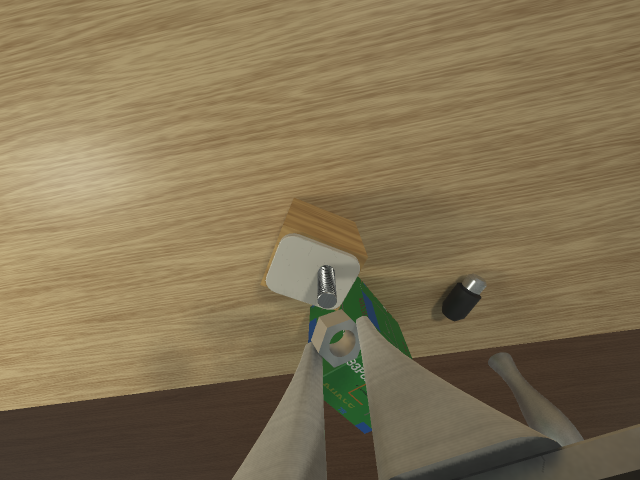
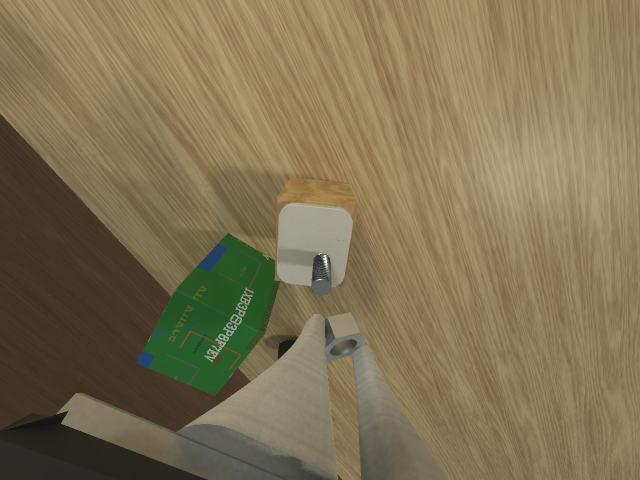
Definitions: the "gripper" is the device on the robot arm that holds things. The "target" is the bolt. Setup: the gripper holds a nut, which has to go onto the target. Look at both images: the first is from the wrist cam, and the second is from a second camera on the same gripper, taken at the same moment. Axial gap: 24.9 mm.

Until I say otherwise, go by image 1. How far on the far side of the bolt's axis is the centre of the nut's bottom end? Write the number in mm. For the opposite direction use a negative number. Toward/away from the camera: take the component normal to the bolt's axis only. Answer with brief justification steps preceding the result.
Image 1: leading end at (333,331), bolt at (327,301)
Image 2: leading end at (335,326), bolt at (321,287)
Let g be the gap along the axis, d the offset away from image 1's camera, and s the offset to the right in image 1
s ≈ 1.9 mm
In image 1 it looks 11.4 mm out along the axis: 0.62 g + 0.79 d - 0.01 s = 11.4
In image 2 it looks 5.5 mm across the axis (right is positive): -0.93 d + 0.36 s = 5.5
Solving: g = 25.0 mm, d = -5.2 mm
Final answer: -5.2
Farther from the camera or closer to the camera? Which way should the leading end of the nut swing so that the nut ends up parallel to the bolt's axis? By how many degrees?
Closer, 13°
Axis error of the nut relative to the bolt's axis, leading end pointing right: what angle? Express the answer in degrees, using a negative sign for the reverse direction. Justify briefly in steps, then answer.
Leading end at (333,331)
10 mm back along its center line: (344,345)
If it were straight, that would be at (334,352)
The difference has a component of 10.5 px right
At about 2.89 px/mm, that's 10.5 / 2.89 = 3.6 mm
Its rear end leans asin(3.6 / 10) = 21° that way, so its leading end points left
Final answer: -21
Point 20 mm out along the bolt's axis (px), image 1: (328,332)
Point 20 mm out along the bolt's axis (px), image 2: (320,317)
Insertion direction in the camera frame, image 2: [0.02, -0.41, 0.91]
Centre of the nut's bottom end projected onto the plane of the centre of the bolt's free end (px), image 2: (333,288)
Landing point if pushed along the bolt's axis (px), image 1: (330,292)
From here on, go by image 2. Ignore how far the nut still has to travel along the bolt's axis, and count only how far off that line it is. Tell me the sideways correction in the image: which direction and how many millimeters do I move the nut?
Left, 5.5 mm
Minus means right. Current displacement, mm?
-5.5 mm
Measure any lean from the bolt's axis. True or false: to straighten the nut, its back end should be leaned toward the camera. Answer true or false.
true
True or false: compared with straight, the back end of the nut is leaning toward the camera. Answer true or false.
false
